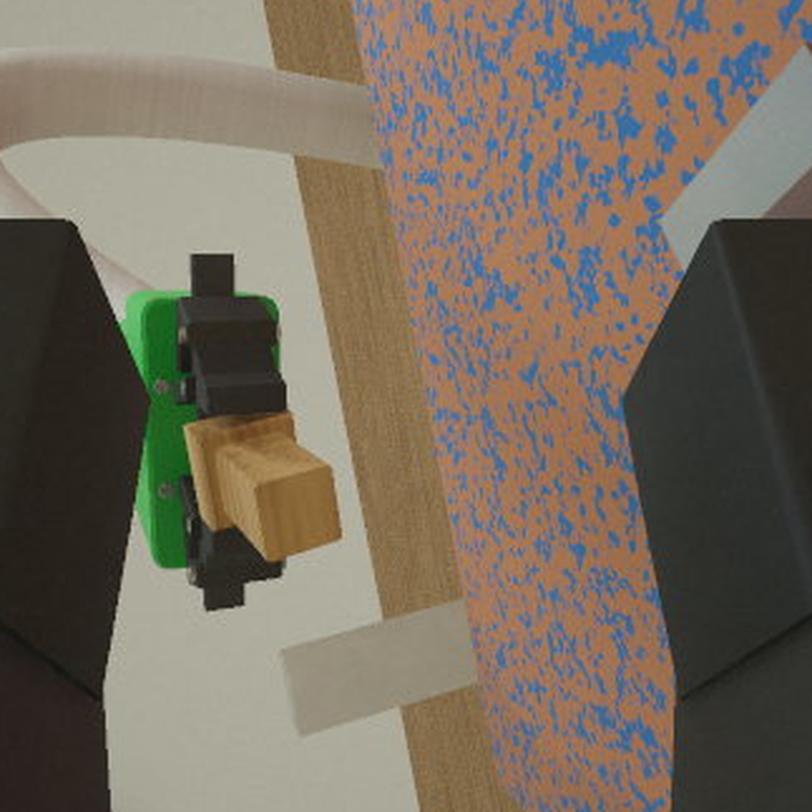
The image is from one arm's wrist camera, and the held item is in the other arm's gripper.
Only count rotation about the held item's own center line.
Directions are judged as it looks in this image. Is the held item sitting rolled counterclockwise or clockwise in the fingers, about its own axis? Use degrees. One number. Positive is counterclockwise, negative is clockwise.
9.0
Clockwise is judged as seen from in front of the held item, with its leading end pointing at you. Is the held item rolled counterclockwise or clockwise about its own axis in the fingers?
Counterclockwise
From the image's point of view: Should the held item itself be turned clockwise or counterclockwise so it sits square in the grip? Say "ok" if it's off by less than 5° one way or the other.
Clockwise
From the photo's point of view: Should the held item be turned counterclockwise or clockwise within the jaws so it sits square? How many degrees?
Clockwise, 9.0°
